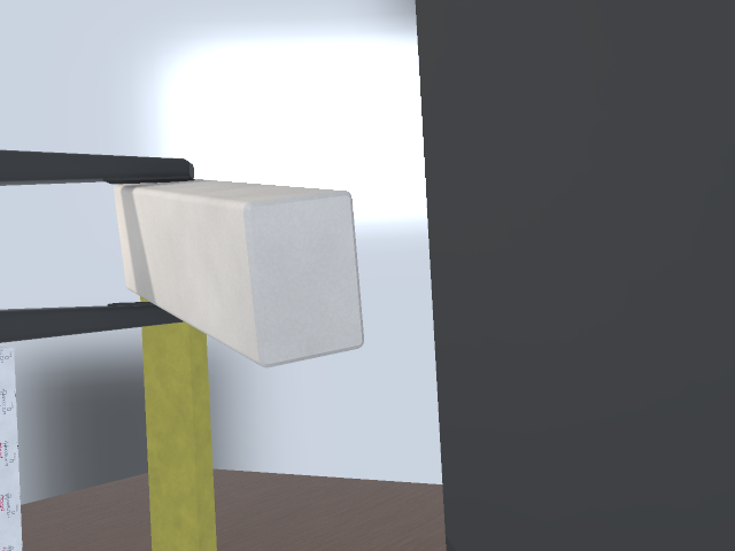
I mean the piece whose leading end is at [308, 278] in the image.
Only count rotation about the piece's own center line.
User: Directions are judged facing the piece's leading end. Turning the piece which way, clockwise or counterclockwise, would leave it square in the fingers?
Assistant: clockwise
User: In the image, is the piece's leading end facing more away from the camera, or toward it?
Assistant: toward
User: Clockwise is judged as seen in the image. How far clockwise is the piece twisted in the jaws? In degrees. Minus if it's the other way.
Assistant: -7
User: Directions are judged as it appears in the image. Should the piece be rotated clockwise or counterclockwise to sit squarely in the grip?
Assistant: clockwise
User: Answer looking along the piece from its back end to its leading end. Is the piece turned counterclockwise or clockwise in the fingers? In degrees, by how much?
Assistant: clockwise, 7 deg
